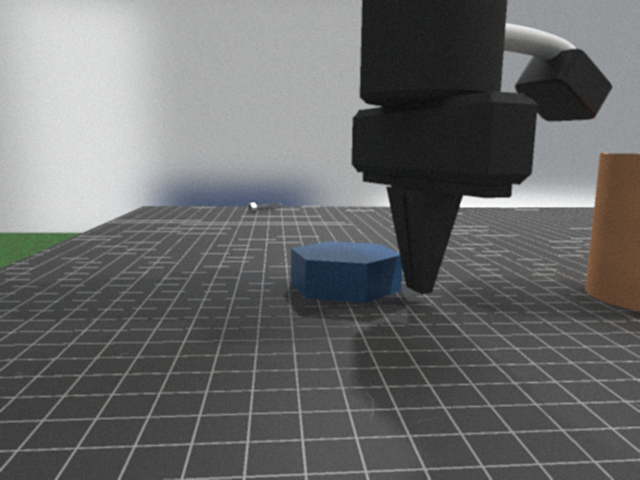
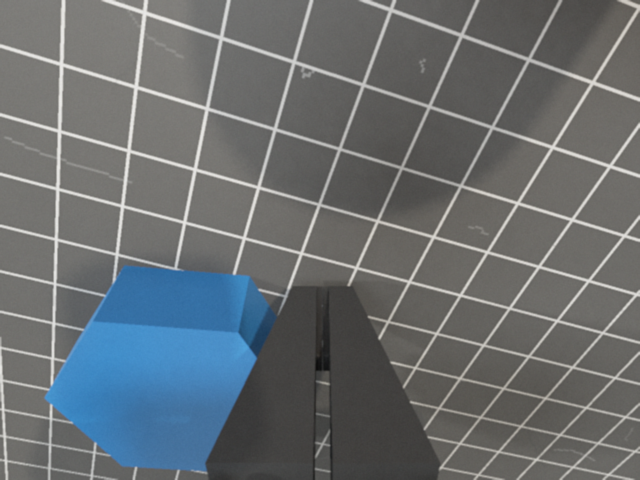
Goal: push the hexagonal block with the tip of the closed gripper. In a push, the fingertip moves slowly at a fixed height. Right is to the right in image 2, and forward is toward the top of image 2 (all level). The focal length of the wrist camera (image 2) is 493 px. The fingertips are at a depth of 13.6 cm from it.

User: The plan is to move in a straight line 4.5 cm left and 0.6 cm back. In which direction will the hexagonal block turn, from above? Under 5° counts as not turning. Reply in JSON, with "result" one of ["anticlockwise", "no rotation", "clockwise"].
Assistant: {"result": "anticlockwise"}
